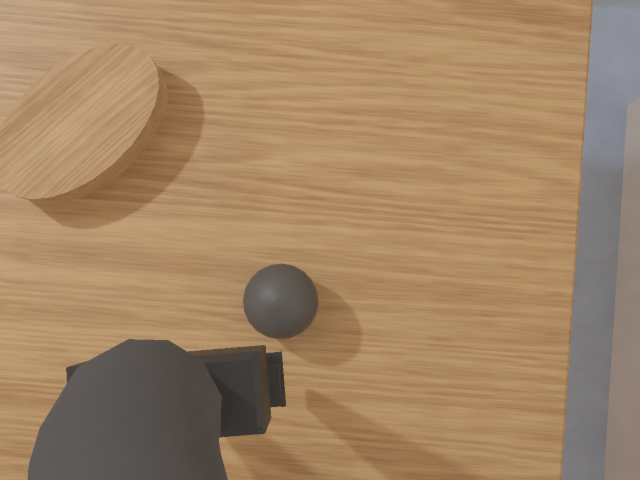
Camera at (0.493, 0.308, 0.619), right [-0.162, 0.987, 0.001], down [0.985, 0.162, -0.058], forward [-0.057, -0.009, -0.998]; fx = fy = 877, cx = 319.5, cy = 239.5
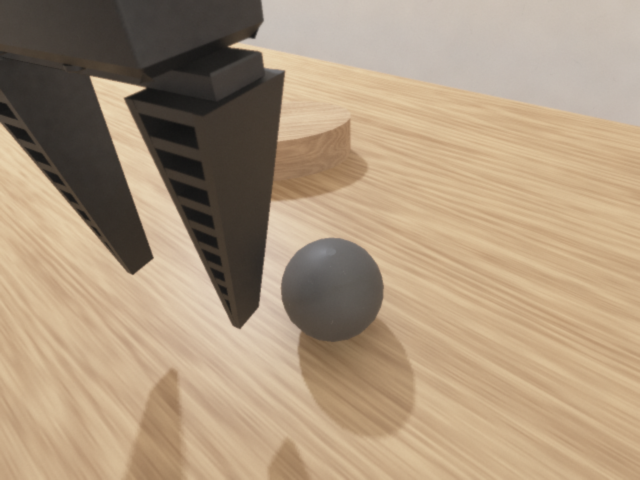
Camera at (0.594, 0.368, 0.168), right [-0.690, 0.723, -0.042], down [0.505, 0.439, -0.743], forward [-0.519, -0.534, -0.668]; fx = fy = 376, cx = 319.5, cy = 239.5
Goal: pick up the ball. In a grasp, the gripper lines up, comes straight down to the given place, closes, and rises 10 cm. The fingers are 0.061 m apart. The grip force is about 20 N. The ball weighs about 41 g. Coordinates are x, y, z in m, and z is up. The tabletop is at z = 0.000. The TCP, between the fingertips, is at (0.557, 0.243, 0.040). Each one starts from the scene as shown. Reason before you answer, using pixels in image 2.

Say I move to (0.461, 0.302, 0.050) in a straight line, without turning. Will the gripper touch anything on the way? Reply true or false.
Path of the gripper's tip: (189, 288) to (420, 223)
Height above the table: 0.040 m to 0.050 m
After 0.024 m, a finger hits the ball at (307, 289).
Answer: true

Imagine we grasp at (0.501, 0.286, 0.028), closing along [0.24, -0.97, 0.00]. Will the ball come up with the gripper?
Open fingertips: (289, 262) and (400, 306)
Their height above the table: 0.028 m
Way in: clear.
The fingers overlap it by 0.023 m from their tips.
Width at the pads: 0.049 m
Once gripped, the pads press on it about 10° from head-on.
Weight: about 41 g
Center of mass: (332, 288), 0.003 m horizontally from the middle of where it's gripped
The pads can hold that.
Answer: Yes.
